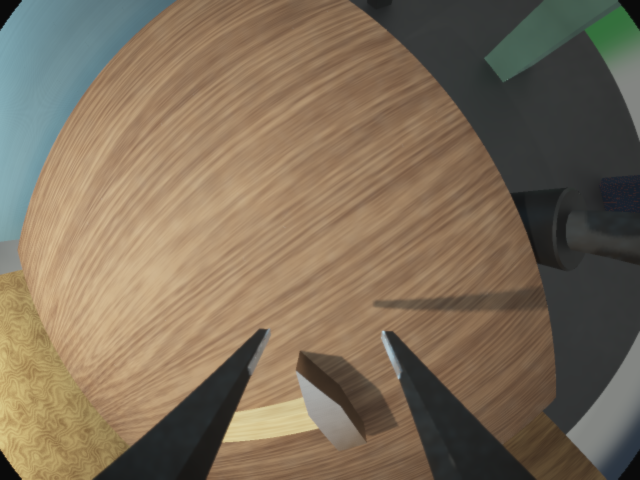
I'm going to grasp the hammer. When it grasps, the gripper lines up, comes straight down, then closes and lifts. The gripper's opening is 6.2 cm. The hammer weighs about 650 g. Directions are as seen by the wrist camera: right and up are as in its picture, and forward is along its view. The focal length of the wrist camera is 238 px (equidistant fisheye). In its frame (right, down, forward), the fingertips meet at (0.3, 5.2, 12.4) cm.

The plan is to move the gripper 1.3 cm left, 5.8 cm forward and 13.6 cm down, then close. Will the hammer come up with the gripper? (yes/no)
no

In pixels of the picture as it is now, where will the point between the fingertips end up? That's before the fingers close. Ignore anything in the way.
(310, 430)

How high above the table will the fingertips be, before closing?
1.3 cm

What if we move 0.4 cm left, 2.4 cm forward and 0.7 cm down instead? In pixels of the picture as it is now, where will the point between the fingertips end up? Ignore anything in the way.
(319, 330)
